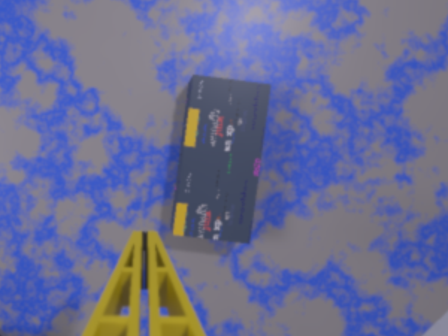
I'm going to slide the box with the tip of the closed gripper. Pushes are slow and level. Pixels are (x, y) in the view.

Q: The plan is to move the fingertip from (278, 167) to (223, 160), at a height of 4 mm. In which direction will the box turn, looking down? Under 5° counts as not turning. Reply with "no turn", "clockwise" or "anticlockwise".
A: no turn
